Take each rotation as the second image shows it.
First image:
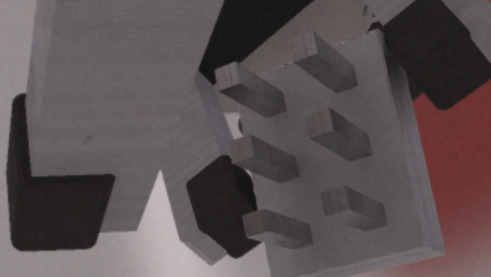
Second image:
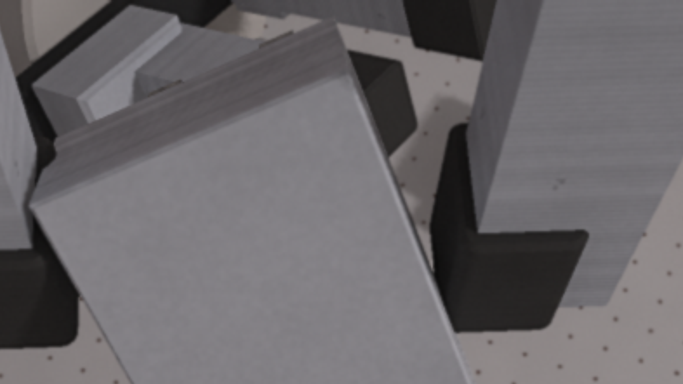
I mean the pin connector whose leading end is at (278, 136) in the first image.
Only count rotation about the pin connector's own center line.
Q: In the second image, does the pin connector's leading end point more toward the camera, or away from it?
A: away
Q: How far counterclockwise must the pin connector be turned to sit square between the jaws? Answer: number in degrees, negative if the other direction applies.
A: -21.7
